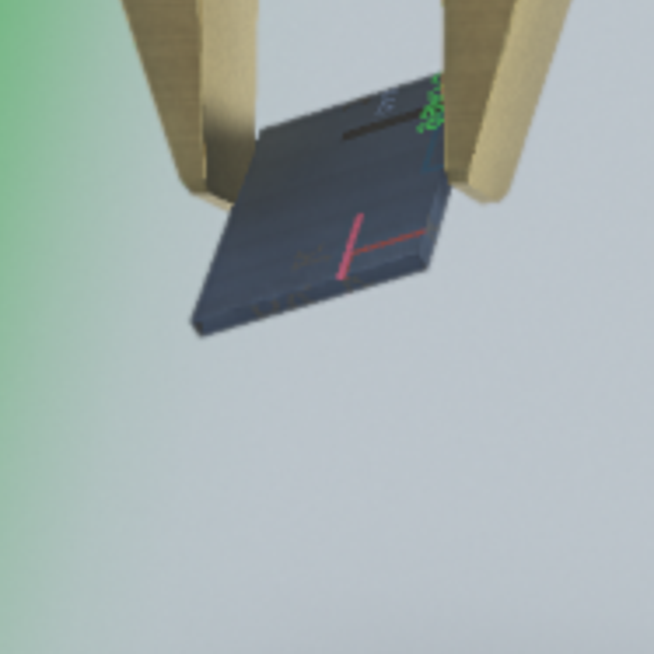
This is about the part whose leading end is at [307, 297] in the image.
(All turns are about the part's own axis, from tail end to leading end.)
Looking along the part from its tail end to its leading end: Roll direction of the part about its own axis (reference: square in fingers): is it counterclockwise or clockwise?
clockwise

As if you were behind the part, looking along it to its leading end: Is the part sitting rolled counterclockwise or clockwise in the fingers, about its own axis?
clockwise

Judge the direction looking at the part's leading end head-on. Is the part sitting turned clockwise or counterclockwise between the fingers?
counterclockwise
